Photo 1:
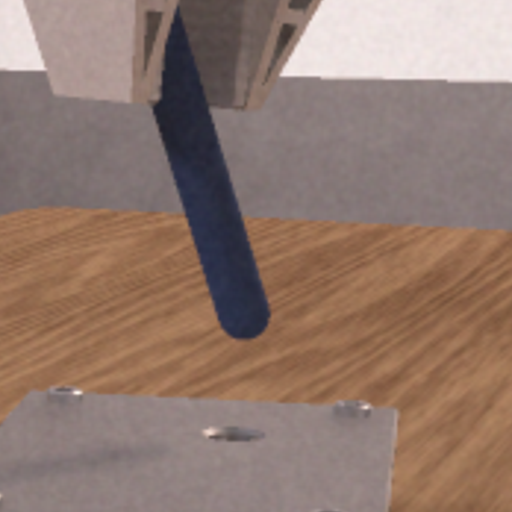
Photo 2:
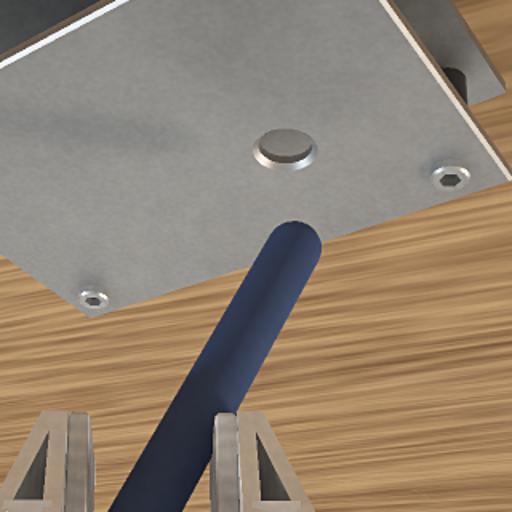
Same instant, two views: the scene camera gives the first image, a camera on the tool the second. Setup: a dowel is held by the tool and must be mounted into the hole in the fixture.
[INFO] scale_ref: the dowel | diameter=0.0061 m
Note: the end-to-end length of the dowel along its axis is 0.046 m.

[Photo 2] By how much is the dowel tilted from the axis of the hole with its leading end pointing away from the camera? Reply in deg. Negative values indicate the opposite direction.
6
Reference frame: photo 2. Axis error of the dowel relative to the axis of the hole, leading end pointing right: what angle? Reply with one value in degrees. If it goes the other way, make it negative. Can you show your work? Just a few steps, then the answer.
Leading end at [304, 230]
30 mm back along its center line: [184, 441]
If it were straight, that would be at [295, 480]
The difference has a component of 111.2 px left
At about 10.33 px/mm, that's 111.2 / 10.33 = 10.8 mm
Its tail end leans asin(10.8 / 30) = 21° that way, so its leading end points right
Answer: 21
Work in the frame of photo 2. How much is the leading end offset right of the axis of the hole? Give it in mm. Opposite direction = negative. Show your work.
Leading end at [304, 230], hole at [285, 150]
Gap along the axis ≈ 11.3 mm
Pushed straight in, it lands at [307, 151]
Its miss has a component of 22.0 px right
Scale that way ≈ 8.67 px/mm
Offset = 22.0 / 8.67 = 2.5 mm
Answer: 2.5
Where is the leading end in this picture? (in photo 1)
[251, 336]
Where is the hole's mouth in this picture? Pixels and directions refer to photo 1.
[233, 434]
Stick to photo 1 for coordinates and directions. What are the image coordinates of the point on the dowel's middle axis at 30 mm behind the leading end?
[178, 101]
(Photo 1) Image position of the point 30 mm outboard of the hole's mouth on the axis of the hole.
[242, 179]
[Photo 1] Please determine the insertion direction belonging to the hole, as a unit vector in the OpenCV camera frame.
[0.01, 0.98, 0.22]
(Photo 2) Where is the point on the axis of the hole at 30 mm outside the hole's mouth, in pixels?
[274, 377]
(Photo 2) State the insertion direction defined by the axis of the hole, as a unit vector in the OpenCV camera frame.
[0.10, -0.86, 0.50]
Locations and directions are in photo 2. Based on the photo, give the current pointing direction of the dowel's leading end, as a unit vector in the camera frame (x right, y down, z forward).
[0.45, -0.73, 0.51]
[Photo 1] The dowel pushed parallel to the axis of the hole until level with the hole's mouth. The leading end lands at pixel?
[247, 430]
